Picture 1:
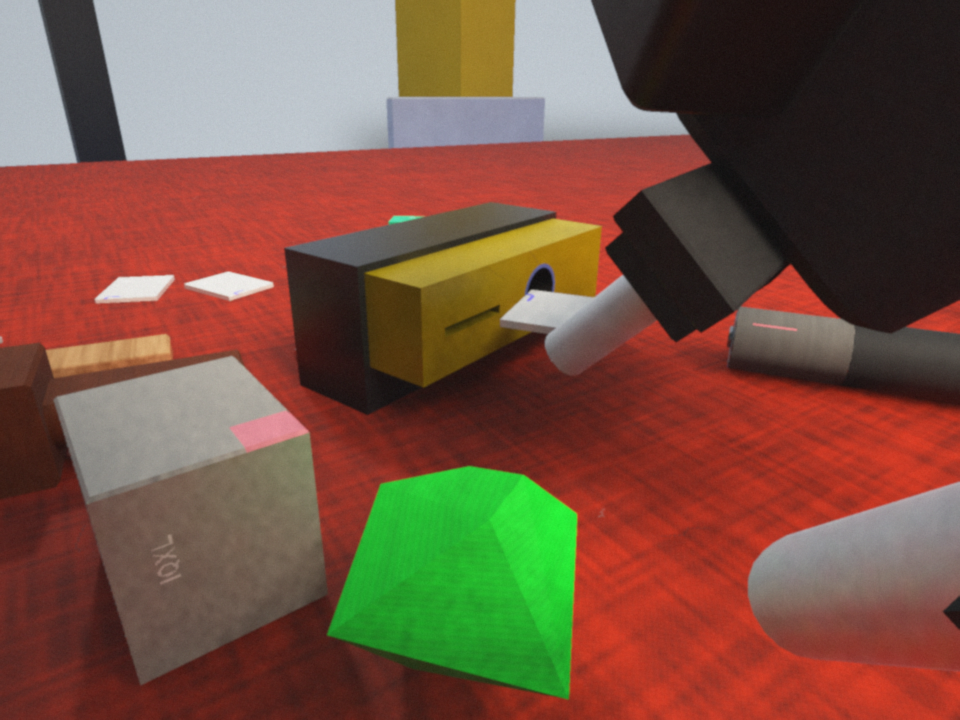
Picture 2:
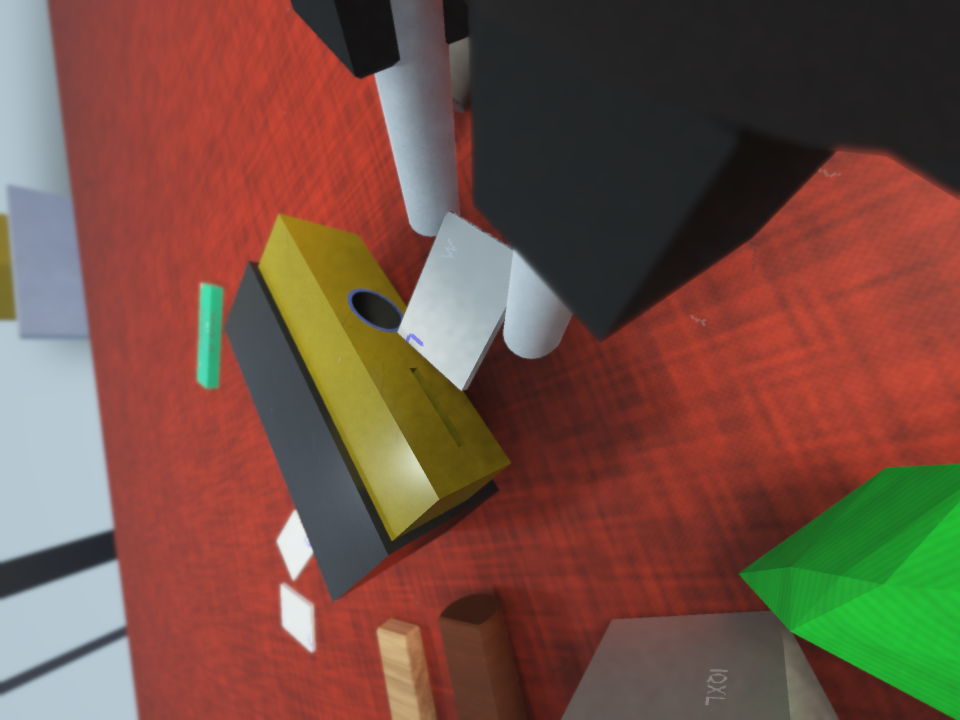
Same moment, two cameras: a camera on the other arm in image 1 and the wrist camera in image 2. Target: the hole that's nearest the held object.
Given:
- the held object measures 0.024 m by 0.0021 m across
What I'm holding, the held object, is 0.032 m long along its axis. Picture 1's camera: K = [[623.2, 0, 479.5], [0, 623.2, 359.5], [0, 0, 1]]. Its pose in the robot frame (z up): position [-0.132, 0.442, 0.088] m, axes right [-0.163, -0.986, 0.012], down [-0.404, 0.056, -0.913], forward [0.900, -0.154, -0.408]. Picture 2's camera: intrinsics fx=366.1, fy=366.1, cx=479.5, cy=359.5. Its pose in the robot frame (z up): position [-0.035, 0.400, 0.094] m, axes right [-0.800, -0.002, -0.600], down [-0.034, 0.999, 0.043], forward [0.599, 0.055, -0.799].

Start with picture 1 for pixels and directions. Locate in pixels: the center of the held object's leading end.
(516, 307)

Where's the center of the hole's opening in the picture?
(473, 320)

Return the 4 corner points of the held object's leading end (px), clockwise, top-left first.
(499, 319), (530, 289), (530, 296), (499, 326)

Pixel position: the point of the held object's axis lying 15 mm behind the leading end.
(568, 314)

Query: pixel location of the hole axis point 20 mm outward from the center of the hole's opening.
(533, 337)

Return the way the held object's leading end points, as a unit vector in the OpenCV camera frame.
[-0.91, -0.16, 0.38]

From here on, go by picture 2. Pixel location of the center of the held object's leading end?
(430, 360)

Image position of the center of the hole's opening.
(436, 405)

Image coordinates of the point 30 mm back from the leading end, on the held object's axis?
(484, 243)

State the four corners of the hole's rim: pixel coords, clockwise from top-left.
(409, 368), (417, 367), (466, 444), (458, 447)

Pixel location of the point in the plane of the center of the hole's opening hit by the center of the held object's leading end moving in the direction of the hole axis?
(411, 383)

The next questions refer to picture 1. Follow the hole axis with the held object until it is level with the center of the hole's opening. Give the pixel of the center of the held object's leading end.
(489, 300)

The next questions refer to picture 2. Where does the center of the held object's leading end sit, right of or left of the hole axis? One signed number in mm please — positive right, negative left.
-8.4

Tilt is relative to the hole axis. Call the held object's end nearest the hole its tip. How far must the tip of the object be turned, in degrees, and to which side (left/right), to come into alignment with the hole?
12 degrees, left

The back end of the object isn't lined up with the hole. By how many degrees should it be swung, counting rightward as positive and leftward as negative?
+12°

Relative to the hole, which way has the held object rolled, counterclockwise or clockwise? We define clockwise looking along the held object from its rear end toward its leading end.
counterclockwise

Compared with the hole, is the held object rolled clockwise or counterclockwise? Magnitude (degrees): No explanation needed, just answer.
counterclockwise, 3°

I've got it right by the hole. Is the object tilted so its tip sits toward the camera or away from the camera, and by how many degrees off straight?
Tip toward the camera, 6°

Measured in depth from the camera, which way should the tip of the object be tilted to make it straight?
Away from the camera
